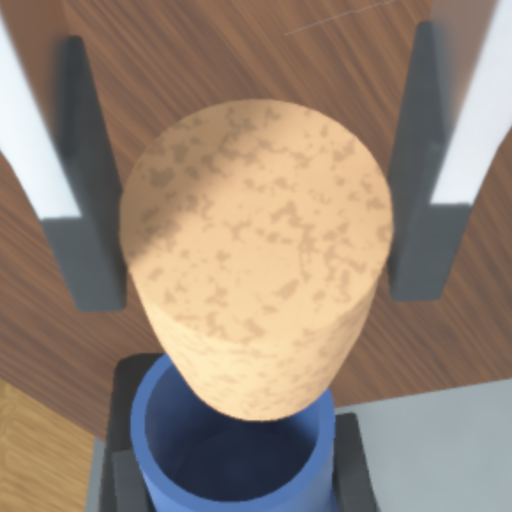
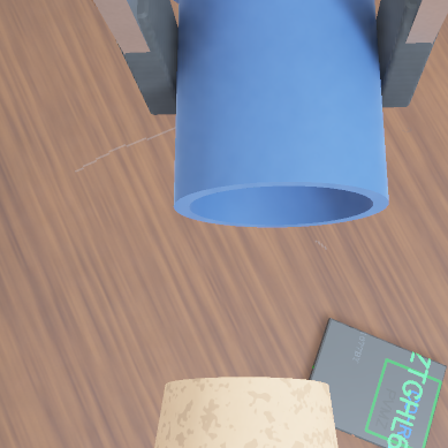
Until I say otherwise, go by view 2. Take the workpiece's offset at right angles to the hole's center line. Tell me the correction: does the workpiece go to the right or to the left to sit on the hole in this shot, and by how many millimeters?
To the right, 6 millimeters
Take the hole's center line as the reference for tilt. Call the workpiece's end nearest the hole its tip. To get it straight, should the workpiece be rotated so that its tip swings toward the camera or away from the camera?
Toward the camera
